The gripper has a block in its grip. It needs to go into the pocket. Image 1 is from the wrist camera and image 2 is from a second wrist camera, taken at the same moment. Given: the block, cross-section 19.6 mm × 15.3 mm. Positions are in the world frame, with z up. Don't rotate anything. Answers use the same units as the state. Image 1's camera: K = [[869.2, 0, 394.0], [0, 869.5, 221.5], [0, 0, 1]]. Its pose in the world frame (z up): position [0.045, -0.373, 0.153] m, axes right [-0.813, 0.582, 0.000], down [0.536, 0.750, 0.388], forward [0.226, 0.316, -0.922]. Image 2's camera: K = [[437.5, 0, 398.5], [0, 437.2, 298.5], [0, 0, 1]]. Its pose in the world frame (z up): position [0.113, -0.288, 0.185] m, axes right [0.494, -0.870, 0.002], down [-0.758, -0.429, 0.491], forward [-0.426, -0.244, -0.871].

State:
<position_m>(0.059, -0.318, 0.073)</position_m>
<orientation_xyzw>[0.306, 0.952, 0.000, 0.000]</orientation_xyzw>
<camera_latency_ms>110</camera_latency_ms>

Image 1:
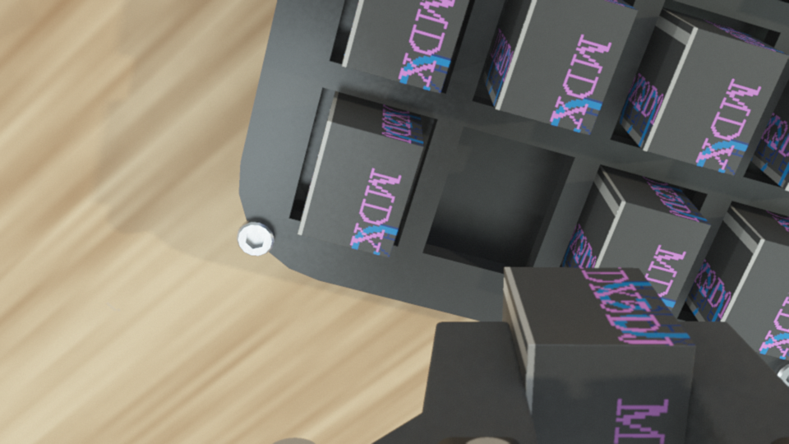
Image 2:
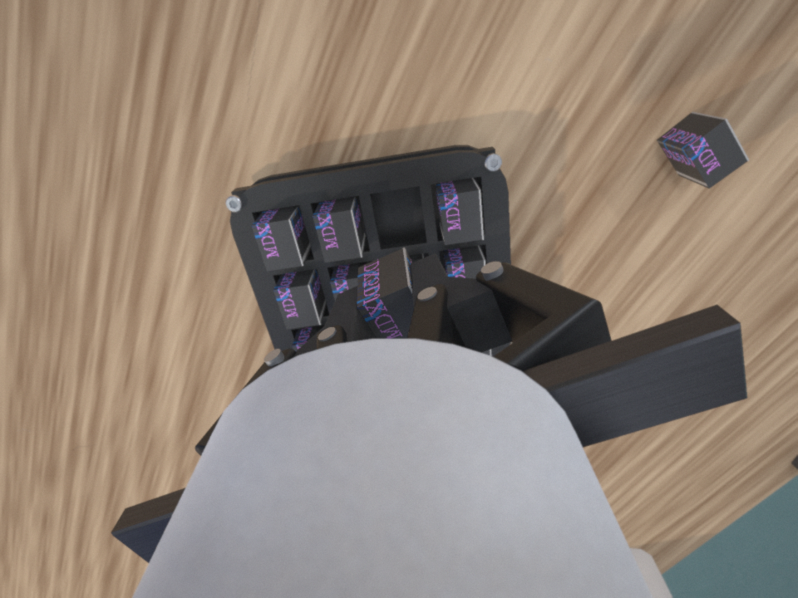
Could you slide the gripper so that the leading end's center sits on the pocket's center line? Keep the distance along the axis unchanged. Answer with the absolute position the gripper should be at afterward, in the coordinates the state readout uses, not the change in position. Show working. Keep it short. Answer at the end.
Now at (0.059, -0.318, 0.073)
Move by (0.003, 0.000, 0.000)
x: 0.059 + 0.003 = 0.062
y: -0.318 + 0.000 = -0.318
z: 0.073 + 0.000 = 0.073
=> (0.062, -0.318, 0.073)
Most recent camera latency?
110 ms
